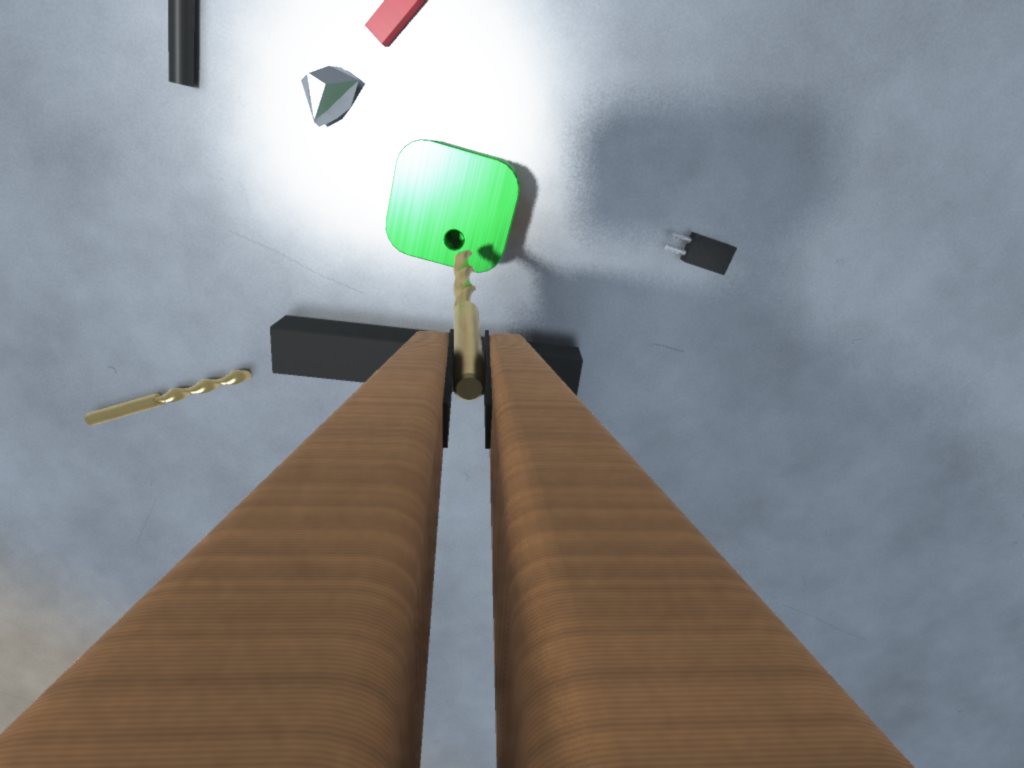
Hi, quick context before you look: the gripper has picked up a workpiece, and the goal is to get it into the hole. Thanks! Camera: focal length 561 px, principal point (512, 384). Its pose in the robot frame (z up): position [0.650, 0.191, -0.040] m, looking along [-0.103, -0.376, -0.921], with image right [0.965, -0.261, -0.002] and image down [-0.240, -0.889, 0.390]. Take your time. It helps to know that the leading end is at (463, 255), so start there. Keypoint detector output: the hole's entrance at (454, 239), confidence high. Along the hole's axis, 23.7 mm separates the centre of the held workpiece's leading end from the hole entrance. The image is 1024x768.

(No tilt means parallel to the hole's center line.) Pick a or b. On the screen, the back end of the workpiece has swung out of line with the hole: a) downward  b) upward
a
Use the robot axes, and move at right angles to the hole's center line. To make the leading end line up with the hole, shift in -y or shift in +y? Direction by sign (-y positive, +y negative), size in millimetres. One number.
-2.1
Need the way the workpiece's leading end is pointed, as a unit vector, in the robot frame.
[-0.05, 0.15, -0.99]
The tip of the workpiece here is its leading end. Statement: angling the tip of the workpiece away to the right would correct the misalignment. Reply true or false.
true
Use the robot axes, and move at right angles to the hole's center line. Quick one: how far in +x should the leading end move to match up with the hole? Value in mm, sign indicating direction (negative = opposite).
-4.6
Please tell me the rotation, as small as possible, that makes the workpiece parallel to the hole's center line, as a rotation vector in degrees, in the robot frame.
[-9, -3, 0]
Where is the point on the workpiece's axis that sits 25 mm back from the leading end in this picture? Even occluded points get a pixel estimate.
(464, 285)
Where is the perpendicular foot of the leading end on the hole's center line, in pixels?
(446, 252)
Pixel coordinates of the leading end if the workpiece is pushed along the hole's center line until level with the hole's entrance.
(469, 242)
